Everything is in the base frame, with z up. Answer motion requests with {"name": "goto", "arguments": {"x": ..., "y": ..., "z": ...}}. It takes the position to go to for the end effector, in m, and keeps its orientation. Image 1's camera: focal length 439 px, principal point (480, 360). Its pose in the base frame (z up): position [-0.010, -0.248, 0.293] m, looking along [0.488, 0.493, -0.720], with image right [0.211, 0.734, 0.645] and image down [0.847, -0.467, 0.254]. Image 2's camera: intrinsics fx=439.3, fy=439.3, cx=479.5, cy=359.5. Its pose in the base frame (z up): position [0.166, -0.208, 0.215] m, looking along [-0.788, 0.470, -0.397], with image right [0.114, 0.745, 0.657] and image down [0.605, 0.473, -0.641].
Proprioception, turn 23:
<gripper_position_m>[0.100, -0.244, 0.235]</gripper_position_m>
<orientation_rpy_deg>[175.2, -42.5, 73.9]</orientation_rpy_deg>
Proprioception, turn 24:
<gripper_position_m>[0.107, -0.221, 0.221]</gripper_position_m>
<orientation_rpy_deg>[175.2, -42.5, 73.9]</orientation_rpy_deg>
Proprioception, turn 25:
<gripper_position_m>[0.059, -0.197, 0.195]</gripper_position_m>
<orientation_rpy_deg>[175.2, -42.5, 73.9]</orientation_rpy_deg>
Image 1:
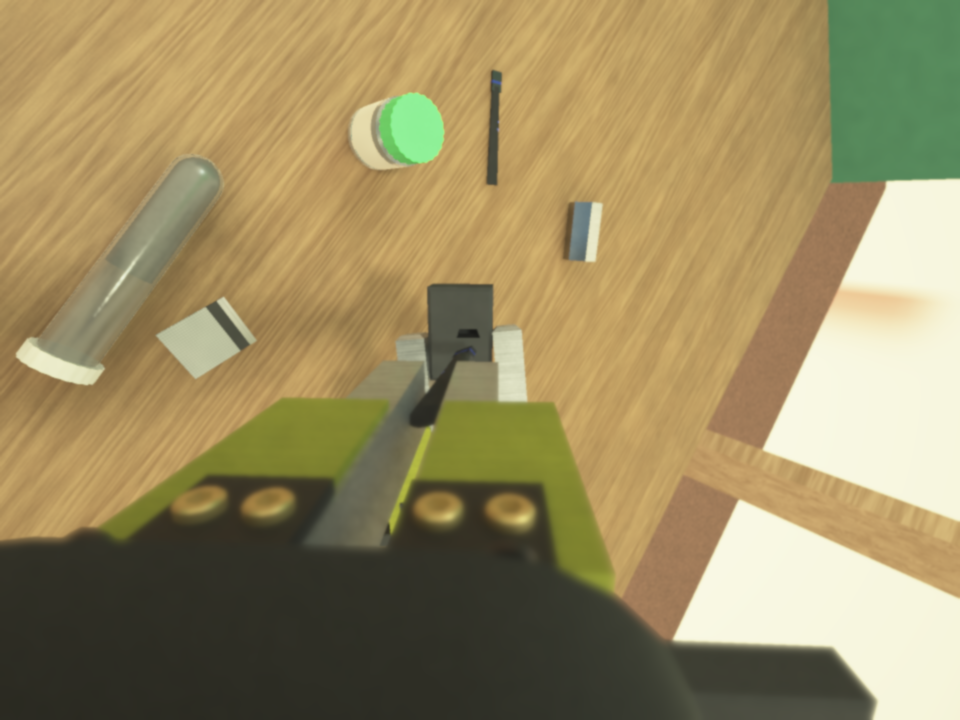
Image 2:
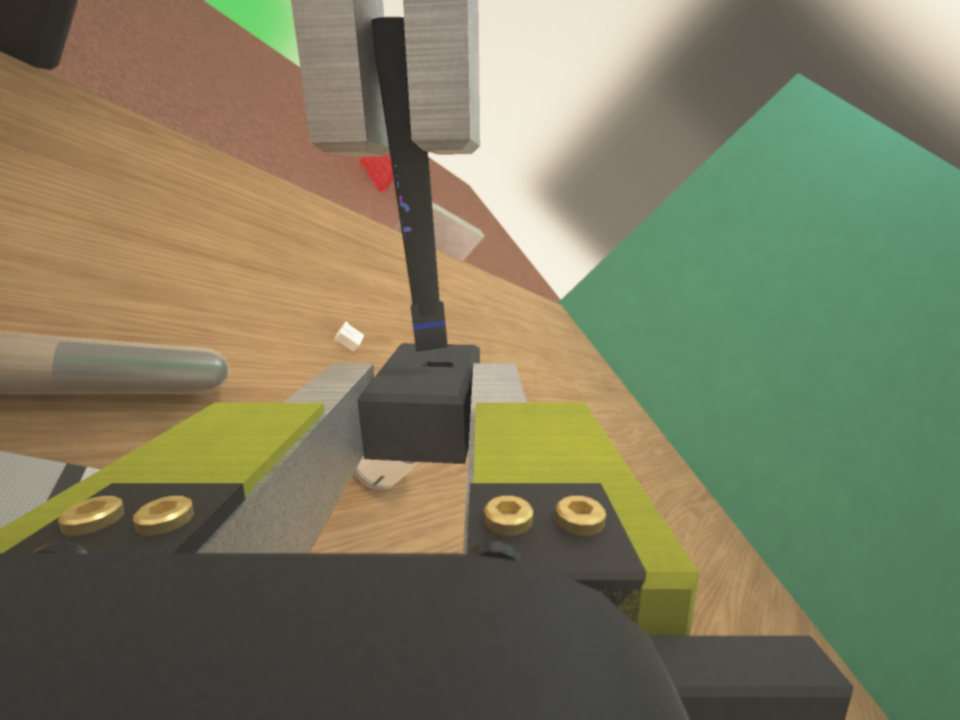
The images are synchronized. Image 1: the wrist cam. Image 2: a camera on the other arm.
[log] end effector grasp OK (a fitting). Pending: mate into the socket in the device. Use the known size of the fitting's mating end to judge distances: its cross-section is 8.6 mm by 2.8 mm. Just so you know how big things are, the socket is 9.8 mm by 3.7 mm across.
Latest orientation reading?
[175.2, -42.5, 73.9]
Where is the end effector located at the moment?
[0.059, -0.197, 0.195]
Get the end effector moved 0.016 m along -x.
{"name": "goto", "arguments": {"x": 0.043, "y": -0.197, "z": 0.195}}
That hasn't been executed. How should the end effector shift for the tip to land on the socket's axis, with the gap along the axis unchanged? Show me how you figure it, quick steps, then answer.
Now at [0.059, -0.197, 0.195]
Move by [-0.005, 0.002, 0.000]
x: 0.059 - 0.005 = 0.054
y: -0.197 + 0.002 = -0.195
z: 0.195 + 0.000 = 0.195
=> {"name": "goto", "arguments": {"x": 0.054, "y": -0.195, "z": 0.195}}
